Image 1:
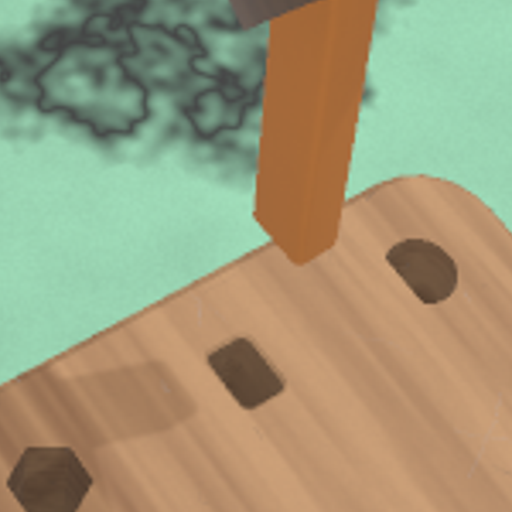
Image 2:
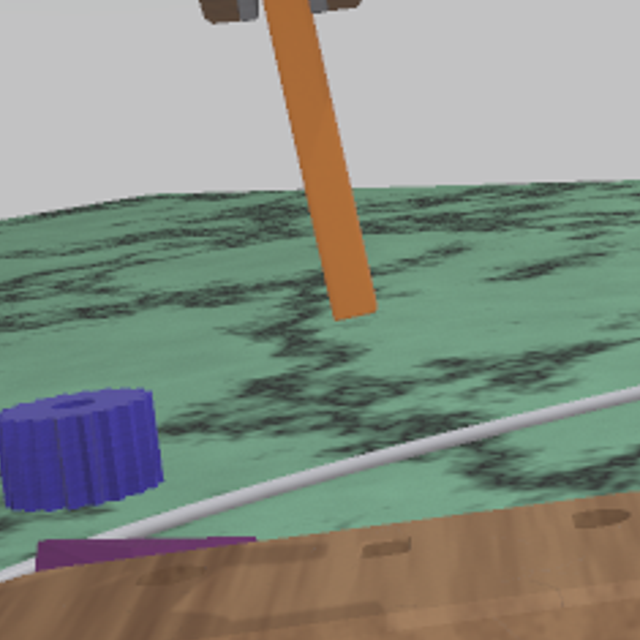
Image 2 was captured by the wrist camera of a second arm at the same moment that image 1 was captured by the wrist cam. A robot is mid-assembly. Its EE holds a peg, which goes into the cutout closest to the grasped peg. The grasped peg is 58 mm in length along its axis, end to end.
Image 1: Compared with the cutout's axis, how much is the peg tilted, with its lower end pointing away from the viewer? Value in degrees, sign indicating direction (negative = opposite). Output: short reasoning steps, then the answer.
If it were straight, the peg would be seen about 36° from end-on
It's seen about 33° from end-on
Its top leans 36 - 33 = 3° toward the viewer, so its lower end points away from the viewer
Answer: 3

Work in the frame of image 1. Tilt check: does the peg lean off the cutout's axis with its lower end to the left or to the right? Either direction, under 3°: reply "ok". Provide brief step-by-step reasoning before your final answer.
Lower end at (294, 228)
30 mm back along its center line: (319, 41)
If it were straight, that would be at (350, 35)
The difference has a component of 28.6 px to the left
At about 11.59 px/mm, that's 28.6 / 11.59 = 2.5 mm
Its top leans asin(2.5 / 30) = 5° that way, so its lower end points to the right
Answer: Right
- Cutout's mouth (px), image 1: (245, 371)
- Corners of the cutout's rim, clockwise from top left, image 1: (204, 355), (245, 332), (287, 386), (246, 410)
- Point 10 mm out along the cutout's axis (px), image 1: (258, 328)
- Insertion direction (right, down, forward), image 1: [-0.05, 0.49, 0.87]
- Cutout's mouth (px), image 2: (384, 546)
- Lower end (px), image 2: (356, 313)
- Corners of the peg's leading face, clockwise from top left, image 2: (336, 315), (378, 306), (376, 312), (333, 322)
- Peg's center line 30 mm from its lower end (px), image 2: (305, 84)
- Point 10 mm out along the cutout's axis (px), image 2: (375, 471)
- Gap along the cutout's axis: 30.8 mm
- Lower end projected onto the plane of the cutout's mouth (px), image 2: (386, 548)
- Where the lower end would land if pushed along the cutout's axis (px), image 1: (251, 374)

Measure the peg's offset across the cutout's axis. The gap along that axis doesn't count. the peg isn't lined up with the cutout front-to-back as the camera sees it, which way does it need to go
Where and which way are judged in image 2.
back, away from the camera
